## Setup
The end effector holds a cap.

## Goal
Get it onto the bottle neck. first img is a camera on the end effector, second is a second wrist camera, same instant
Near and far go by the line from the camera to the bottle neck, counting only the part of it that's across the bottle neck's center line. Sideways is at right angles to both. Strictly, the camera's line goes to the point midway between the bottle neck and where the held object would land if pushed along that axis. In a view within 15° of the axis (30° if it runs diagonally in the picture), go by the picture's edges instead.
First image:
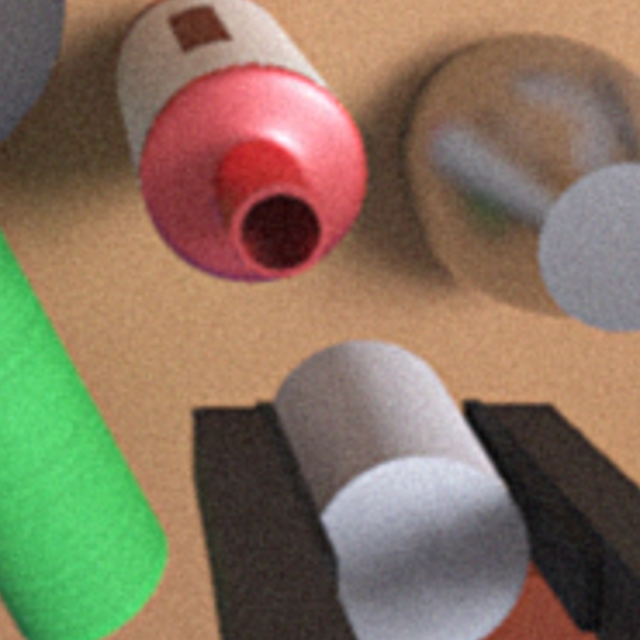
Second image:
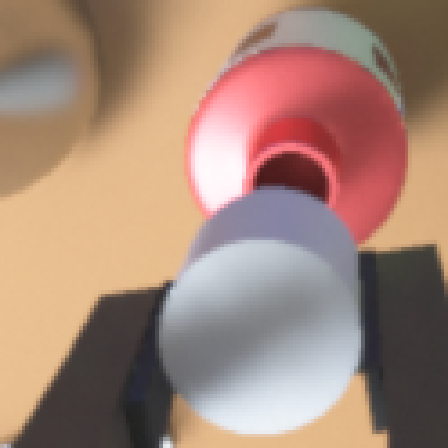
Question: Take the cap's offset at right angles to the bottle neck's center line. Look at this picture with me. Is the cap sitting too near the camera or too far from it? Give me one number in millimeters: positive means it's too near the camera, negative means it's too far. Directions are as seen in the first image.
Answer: -1.3 mm

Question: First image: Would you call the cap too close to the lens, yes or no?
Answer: No

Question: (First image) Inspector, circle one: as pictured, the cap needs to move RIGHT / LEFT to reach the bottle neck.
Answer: Right

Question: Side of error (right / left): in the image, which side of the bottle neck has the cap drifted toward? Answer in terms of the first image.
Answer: Left
